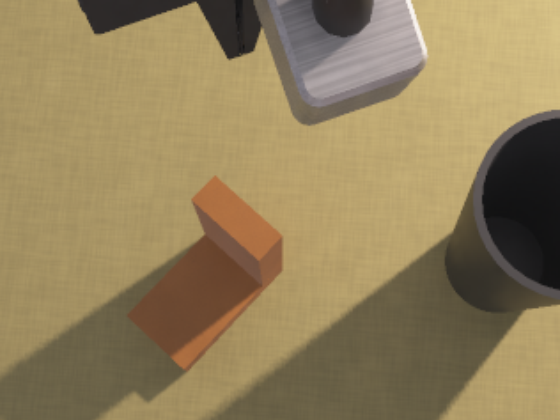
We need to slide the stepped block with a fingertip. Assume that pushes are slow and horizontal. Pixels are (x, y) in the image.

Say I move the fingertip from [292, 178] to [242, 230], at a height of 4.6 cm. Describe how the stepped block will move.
It slides along with almost no turn.
